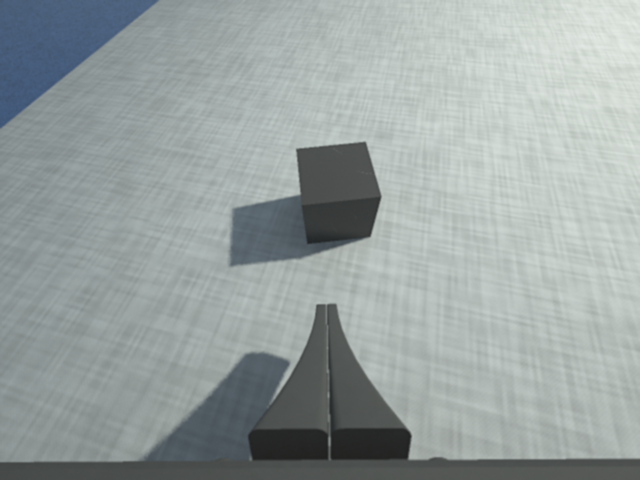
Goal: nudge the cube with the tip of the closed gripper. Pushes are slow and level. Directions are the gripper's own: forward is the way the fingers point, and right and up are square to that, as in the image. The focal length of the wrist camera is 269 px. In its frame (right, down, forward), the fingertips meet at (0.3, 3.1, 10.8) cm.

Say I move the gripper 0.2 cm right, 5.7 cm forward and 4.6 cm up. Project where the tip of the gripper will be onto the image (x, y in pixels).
(328, 179)

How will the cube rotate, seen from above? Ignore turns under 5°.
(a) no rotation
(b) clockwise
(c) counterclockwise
b

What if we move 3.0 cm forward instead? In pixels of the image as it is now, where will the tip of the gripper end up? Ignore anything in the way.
(326, 280)

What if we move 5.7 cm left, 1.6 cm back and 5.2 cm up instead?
(119, 205)
